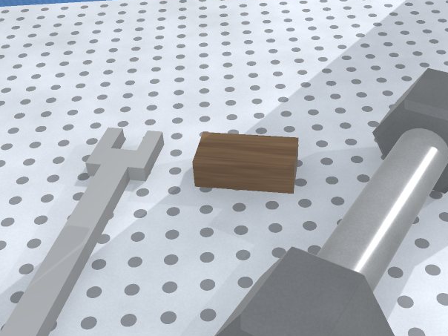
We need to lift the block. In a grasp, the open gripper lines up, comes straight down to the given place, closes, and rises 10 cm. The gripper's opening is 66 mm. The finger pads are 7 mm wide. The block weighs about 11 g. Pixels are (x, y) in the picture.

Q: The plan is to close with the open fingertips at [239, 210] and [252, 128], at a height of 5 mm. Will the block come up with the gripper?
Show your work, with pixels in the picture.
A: Way in: clear.
The fingers overlap it by 11 mm from their tips.
Width at the pads: 25 mm
Once gripped, the pads press on it head-on.
Weight: about 11 g
Center of mass: [246, 161], 1 mm horizontally from the middle of where it's gripped
The pads can hold that.
Answer: Yes.
